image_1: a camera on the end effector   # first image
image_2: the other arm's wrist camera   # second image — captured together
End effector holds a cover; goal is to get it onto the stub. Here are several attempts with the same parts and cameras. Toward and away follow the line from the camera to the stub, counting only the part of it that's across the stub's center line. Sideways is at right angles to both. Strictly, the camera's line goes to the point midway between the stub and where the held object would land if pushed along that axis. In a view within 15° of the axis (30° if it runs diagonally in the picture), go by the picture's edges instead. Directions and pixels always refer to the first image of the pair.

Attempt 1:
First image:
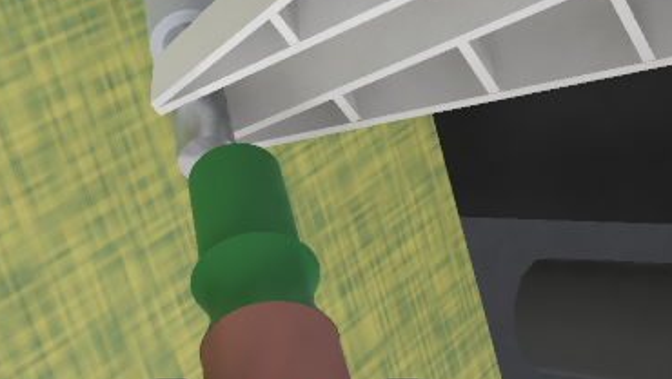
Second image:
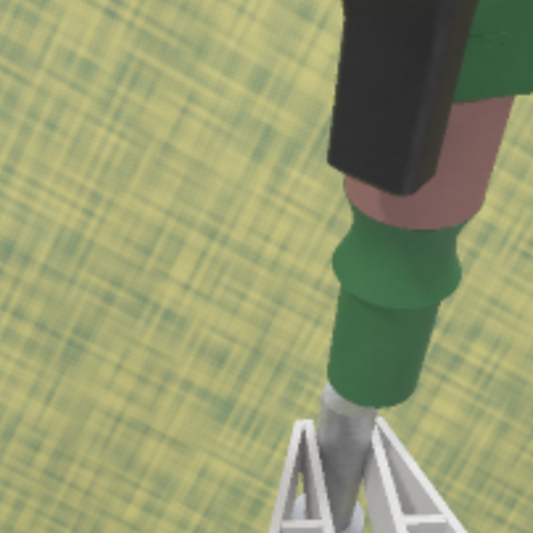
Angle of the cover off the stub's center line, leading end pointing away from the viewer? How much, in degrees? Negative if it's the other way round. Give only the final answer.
0
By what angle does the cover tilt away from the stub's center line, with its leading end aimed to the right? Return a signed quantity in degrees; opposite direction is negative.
0
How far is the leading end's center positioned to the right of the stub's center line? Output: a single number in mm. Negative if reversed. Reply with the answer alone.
3.7
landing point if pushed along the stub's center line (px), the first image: (226, 141)

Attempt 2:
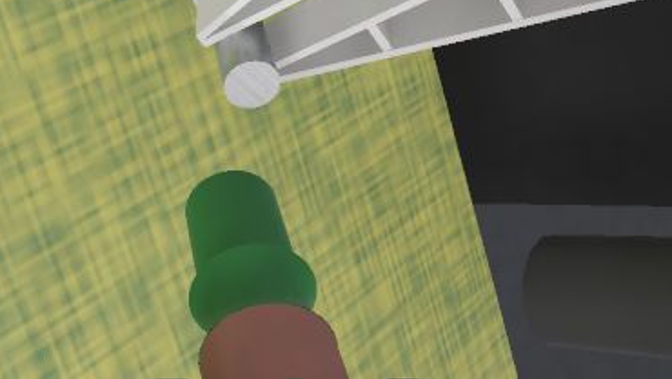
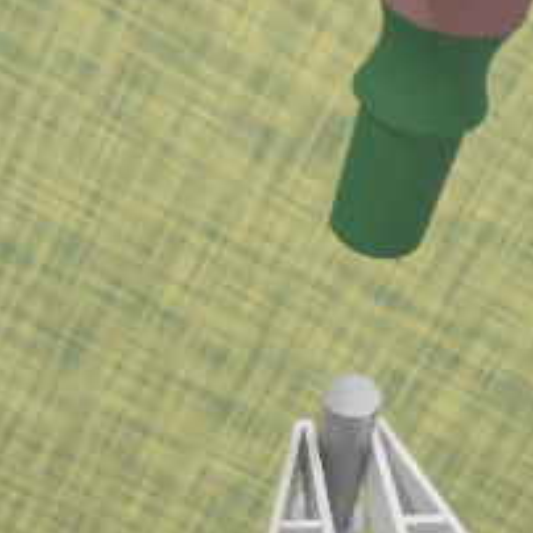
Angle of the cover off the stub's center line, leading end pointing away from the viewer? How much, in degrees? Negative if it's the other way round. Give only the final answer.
7
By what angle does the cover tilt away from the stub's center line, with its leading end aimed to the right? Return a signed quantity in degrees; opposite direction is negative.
-2
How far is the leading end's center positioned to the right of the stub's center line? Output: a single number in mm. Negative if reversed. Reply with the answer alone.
-8.5
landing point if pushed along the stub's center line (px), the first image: (210, 105)

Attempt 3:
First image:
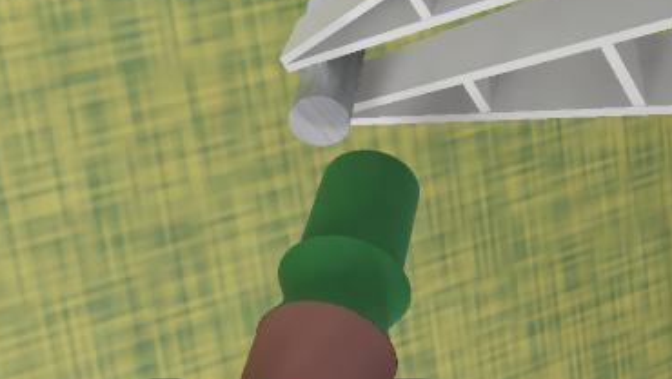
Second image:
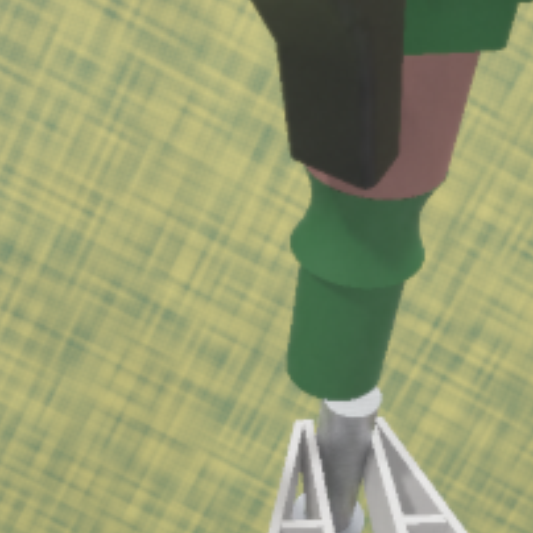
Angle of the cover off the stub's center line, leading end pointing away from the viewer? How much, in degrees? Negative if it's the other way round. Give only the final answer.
0
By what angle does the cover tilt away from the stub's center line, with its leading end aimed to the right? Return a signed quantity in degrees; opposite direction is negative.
4
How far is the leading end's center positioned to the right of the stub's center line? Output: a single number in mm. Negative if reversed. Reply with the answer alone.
10.4
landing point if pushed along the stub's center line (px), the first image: (379, 131)

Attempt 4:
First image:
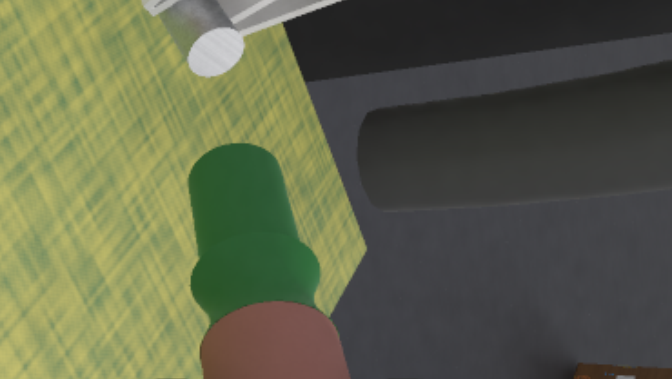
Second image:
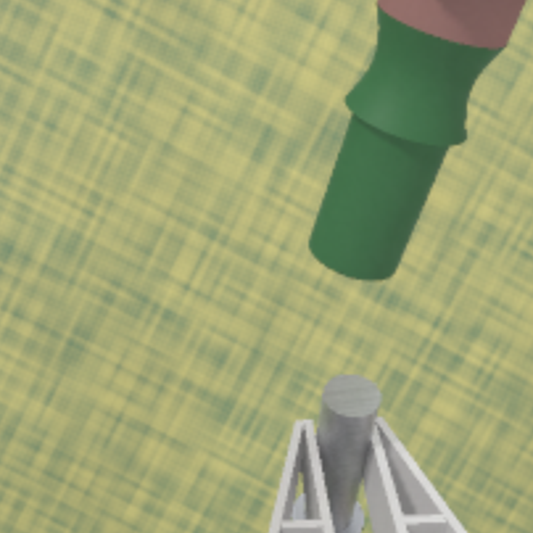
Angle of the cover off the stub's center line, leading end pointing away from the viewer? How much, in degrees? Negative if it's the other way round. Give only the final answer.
12
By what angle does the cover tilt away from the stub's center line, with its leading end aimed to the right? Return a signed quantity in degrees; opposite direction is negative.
11
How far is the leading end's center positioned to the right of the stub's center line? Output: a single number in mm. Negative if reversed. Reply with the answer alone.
-8.6
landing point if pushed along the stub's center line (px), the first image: (182, 89)
